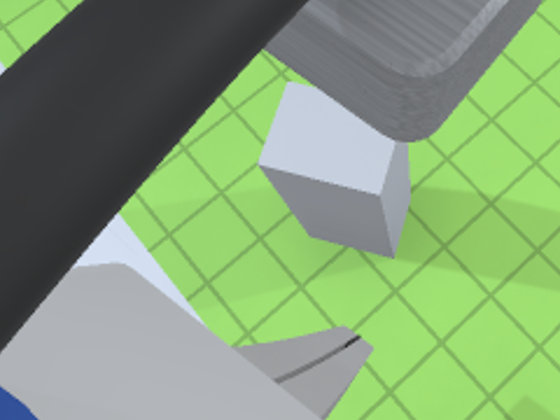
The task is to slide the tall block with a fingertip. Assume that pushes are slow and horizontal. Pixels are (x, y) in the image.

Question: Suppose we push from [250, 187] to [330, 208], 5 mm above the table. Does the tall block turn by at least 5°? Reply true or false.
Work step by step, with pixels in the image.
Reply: In the image, it goes mostly right.
The center of mass is at [349, 184]. Projected to the push's height, it's at [360, 214].
The push's line passes through the center of mass.
Pushing right, through the center of mass, slides it with almost no turn.
Answer: false
